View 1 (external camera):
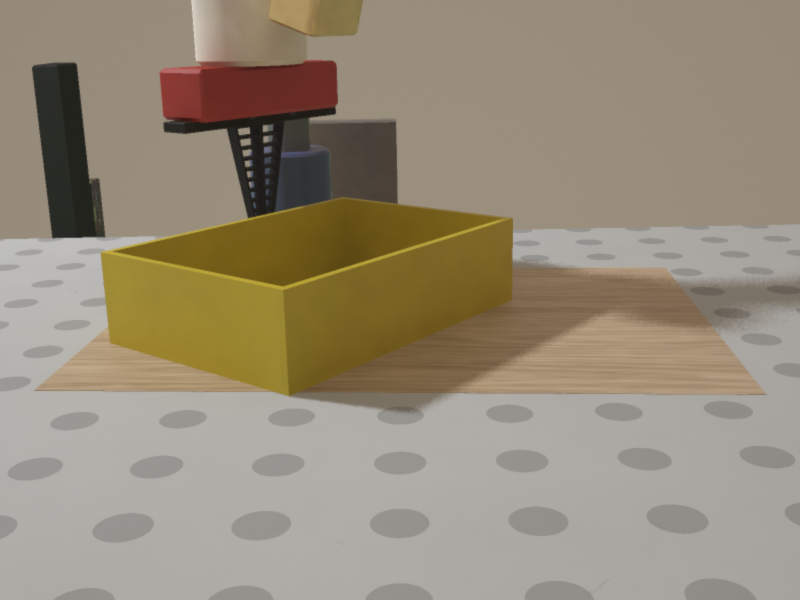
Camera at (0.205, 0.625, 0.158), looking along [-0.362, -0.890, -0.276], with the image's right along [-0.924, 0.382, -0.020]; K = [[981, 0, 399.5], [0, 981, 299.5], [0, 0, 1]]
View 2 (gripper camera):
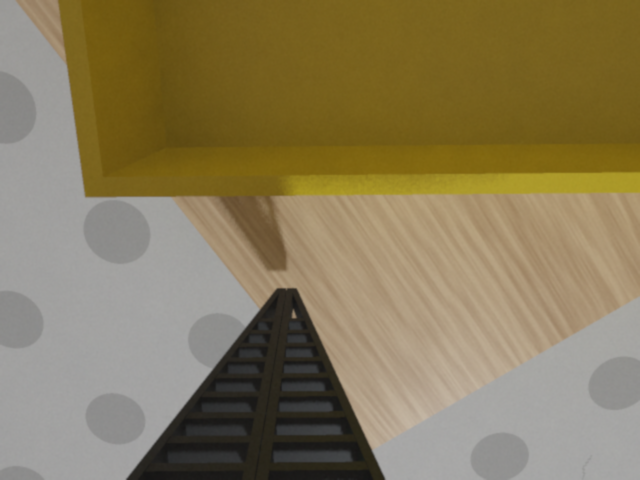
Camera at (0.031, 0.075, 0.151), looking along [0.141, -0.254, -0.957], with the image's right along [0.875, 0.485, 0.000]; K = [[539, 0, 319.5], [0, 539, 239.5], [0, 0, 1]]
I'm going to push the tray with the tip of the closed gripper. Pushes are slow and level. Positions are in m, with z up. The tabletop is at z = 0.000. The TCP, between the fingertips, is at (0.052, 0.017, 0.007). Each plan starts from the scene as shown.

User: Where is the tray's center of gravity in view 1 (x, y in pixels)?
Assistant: (321, 291)

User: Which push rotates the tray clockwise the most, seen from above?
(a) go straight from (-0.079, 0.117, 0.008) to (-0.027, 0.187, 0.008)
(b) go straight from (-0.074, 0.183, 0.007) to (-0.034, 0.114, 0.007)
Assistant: (a)

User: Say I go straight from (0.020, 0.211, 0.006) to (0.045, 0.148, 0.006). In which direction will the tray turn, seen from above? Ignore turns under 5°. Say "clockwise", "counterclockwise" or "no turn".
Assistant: no turn

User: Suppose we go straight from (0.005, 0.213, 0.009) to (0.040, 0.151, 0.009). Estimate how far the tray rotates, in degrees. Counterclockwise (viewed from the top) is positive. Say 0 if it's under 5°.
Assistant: 0

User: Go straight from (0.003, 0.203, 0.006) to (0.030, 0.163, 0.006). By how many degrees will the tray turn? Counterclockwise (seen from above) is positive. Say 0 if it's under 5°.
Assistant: 0
